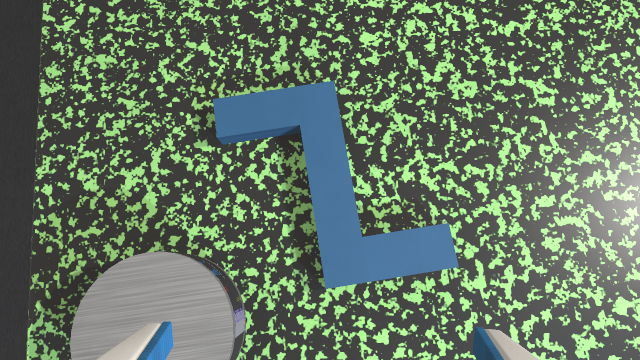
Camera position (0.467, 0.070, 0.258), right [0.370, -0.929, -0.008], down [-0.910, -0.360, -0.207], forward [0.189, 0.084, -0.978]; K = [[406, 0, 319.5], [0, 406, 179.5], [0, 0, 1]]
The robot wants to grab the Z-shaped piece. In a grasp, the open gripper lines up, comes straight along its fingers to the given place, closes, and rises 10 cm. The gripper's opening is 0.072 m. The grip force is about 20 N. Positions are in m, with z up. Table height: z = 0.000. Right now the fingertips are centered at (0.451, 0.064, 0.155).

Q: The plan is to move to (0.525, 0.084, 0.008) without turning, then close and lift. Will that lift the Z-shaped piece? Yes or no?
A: Yes

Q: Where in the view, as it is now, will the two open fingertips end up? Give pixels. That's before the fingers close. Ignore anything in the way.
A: (280, 168) and (393, 170)

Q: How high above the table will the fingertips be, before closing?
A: 0.008 m

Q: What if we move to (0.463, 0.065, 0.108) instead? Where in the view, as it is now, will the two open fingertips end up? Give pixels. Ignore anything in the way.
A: (230, 278) and (431, 281)

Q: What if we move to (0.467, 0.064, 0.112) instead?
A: (236, 270) and (442, 273)

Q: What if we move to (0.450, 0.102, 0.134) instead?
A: (79, 275) and (321, 279)
